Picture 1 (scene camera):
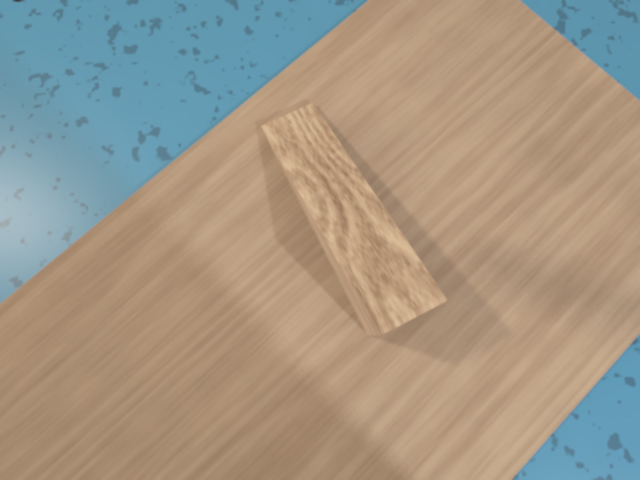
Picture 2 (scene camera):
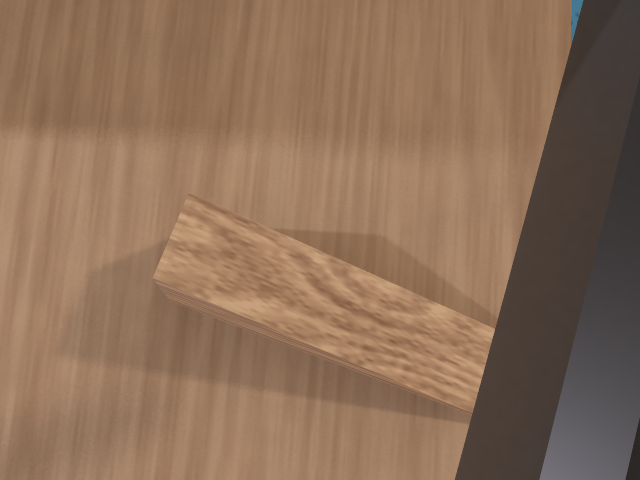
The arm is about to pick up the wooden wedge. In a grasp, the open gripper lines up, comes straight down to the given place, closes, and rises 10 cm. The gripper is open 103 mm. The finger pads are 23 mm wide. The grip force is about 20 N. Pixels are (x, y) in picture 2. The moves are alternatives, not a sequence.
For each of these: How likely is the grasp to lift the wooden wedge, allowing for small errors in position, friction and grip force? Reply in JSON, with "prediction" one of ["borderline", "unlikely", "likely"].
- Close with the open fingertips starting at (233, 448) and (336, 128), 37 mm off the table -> {"prediction": "unlikely"}
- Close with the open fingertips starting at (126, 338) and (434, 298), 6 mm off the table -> {"prediction": "unlikely"}
